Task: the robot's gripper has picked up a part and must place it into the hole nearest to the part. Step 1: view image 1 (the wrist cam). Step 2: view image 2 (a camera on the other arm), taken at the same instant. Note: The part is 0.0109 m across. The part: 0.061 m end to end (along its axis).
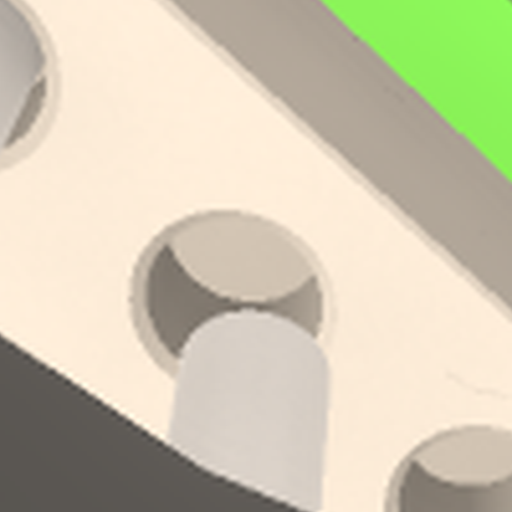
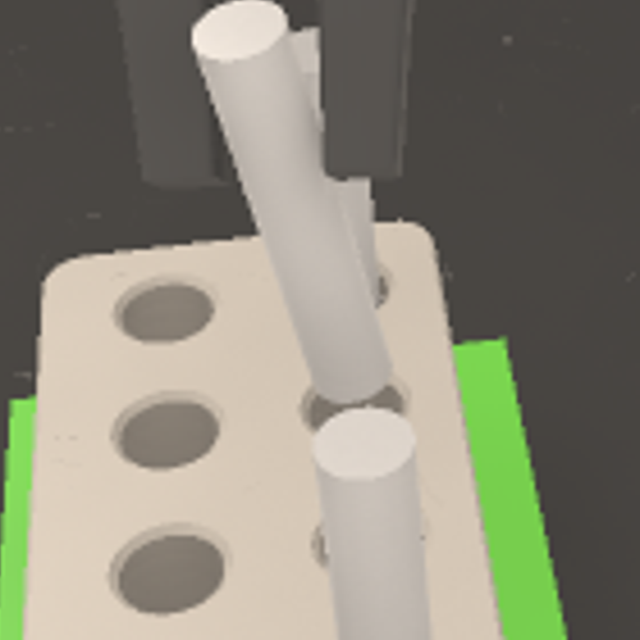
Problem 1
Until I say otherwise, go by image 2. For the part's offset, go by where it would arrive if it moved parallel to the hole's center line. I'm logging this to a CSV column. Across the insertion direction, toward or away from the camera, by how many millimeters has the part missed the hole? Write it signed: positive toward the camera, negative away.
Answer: 3
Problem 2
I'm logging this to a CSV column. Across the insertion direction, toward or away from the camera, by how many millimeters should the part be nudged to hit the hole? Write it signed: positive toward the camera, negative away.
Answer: -3
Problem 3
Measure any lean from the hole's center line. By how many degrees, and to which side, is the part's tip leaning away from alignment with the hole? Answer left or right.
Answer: 8 degrees, right
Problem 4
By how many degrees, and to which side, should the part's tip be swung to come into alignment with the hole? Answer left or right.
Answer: 8 degrees, left
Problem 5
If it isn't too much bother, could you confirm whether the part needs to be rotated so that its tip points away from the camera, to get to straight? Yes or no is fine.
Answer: No
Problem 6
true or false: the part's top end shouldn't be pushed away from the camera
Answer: false
